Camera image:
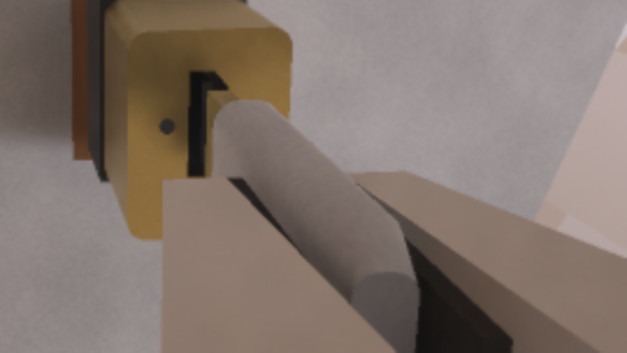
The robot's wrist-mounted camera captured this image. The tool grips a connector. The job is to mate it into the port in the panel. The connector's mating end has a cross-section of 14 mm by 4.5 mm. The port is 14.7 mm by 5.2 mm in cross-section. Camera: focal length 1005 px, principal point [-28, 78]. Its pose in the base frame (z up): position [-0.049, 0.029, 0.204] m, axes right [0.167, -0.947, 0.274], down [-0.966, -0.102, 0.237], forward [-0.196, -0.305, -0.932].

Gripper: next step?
It's lined up and straight, so slide it straight in.
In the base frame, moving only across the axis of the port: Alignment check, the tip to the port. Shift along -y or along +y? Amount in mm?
0.0 mm
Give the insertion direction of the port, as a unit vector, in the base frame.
[0.06, -0.26, -0.96]
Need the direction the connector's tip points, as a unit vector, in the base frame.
[0.05, -0.26, -0.96]
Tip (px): [223, 144]
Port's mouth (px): [208, 124]
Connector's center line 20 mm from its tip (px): [272, 205]
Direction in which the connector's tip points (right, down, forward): [-0.01, -0.25, 0.97]
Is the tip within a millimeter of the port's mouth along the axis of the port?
No
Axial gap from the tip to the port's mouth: 8.3 mm
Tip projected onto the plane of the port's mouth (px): [208, 124]
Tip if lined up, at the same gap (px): [223, 144]
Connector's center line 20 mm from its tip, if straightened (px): [271, 206]
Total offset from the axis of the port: 0.0 mm
